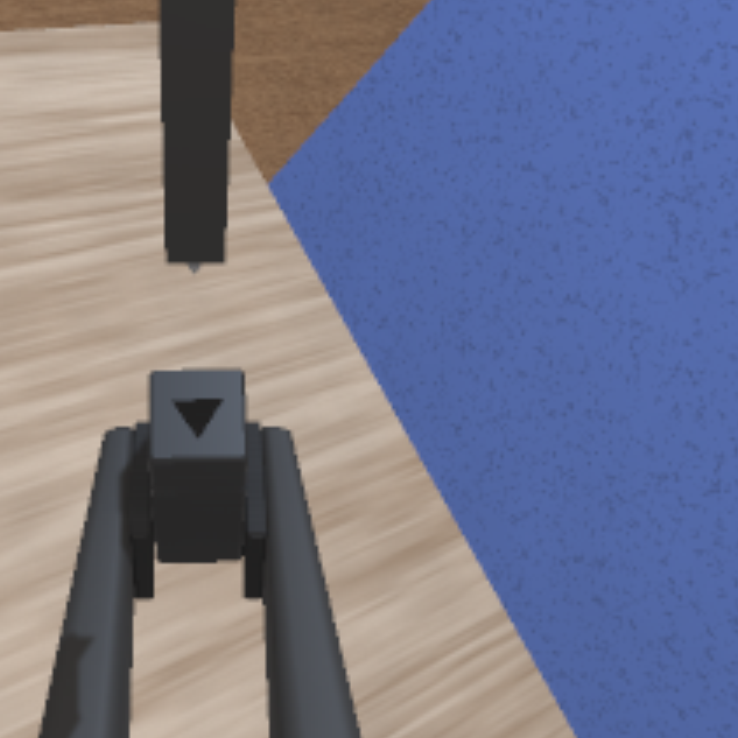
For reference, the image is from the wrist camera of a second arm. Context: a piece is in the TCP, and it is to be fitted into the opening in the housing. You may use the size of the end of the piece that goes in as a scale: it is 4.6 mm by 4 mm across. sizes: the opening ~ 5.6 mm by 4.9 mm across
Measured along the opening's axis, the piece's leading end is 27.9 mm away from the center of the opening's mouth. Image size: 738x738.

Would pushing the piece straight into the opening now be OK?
Yes. It's lined up and straight, so push it straight in.
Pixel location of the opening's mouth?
(197, 412)
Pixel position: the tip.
(194, 252)
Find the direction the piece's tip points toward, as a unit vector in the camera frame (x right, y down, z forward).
[0.01, 0.59, 0.81]
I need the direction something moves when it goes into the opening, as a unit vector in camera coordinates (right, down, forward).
[0.01, 0.59, 0.81]
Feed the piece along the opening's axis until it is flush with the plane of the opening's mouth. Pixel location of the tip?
(195, 413)
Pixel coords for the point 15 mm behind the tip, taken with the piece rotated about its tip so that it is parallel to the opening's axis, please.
(193, 132)
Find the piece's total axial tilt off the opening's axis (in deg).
0
